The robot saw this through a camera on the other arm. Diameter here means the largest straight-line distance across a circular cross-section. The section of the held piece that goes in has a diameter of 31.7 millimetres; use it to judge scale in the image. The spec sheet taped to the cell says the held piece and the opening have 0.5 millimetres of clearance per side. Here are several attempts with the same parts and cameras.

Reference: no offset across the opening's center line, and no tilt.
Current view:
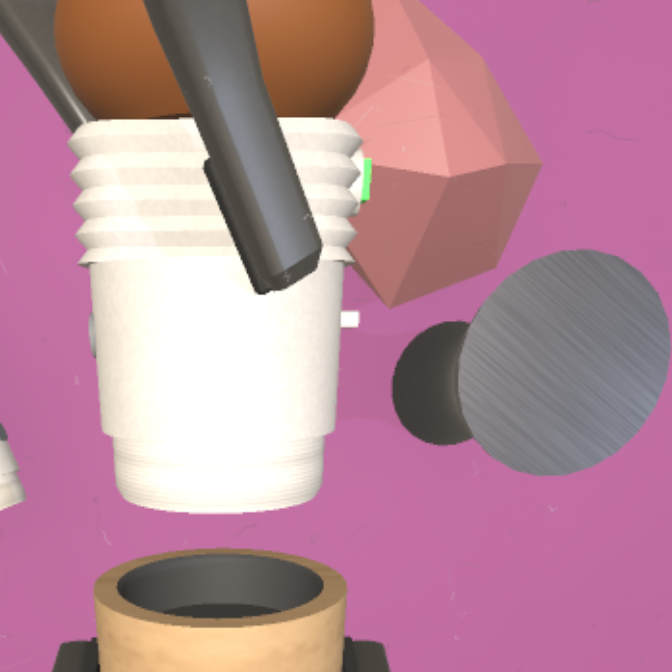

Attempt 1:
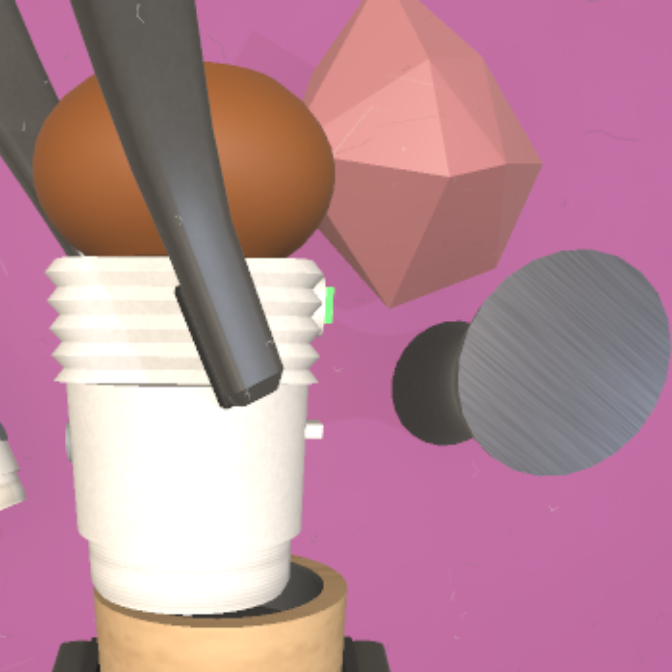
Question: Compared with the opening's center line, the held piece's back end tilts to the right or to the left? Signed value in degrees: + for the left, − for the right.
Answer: -1
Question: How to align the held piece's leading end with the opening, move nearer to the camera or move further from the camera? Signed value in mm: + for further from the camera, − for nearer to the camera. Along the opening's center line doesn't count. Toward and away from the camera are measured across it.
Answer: 1.5
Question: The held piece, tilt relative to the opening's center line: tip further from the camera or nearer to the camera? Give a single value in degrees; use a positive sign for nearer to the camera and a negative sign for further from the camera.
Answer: 1

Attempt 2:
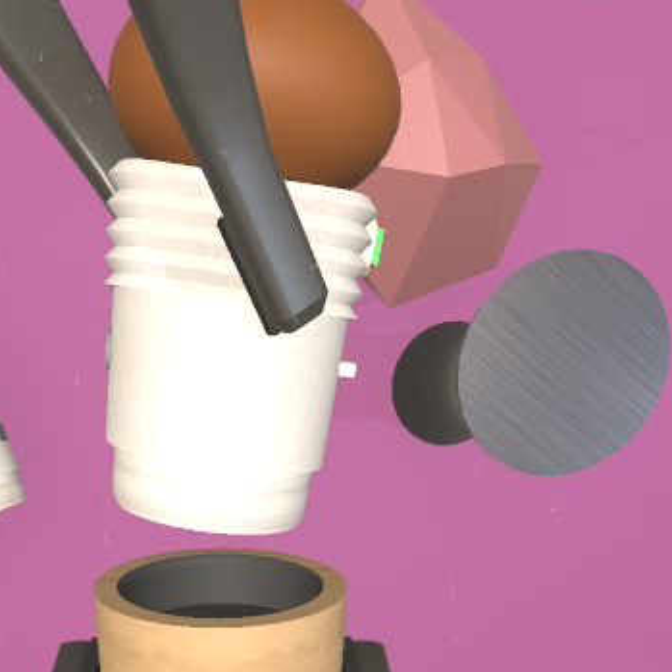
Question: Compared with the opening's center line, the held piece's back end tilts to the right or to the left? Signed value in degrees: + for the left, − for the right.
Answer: -8
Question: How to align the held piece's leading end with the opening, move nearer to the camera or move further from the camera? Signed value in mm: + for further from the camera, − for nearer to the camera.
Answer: -6.6
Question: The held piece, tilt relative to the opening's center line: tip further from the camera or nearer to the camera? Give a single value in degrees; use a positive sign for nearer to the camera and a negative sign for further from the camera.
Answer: 0

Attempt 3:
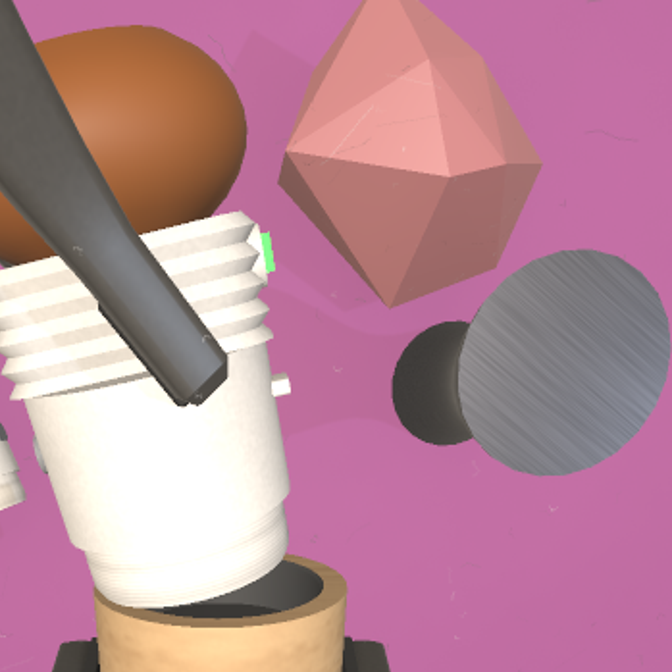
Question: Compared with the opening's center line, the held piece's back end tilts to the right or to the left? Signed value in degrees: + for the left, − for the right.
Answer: 12
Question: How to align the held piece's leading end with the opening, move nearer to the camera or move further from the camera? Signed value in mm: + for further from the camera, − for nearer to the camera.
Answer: 1.5
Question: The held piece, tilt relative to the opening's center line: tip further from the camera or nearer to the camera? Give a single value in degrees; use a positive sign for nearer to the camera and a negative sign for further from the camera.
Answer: -4

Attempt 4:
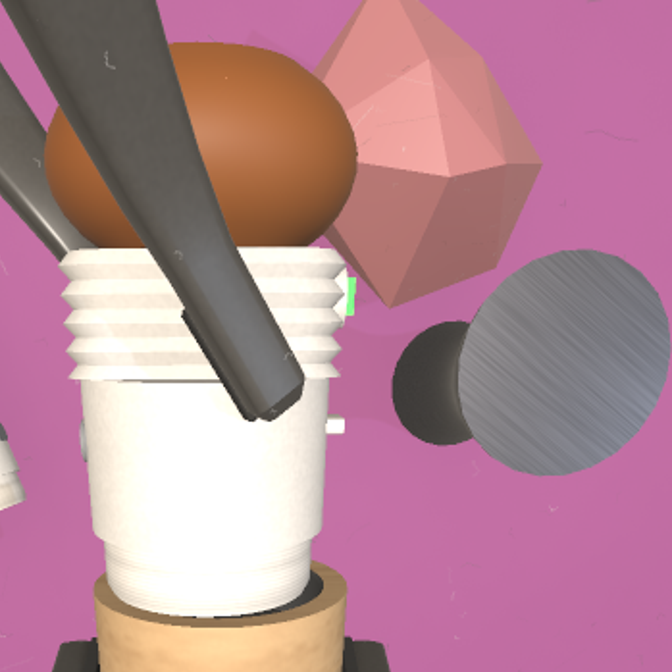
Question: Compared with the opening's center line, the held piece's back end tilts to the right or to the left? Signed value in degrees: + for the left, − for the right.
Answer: 0
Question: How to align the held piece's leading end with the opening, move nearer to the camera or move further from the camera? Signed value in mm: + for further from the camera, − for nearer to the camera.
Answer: 4.3
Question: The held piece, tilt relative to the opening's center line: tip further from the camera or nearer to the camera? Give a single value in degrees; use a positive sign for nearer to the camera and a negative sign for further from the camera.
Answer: 0

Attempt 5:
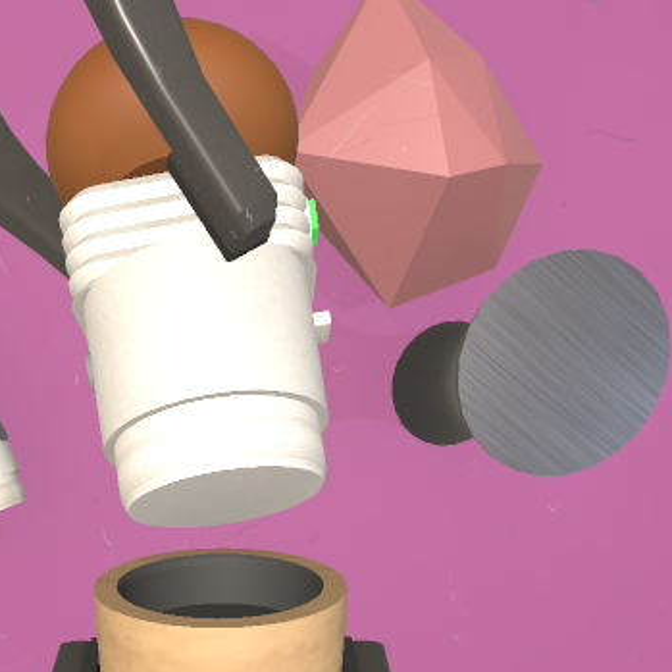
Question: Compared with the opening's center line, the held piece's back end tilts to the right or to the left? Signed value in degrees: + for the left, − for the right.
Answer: 8
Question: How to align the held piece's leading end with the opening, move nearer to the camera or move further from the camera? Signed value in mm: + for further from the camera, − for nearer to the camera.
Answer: 1.9
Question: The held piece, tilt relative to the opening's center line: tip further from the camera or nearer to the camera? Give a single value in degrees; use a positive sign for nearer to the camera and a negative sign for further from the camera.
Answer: 27
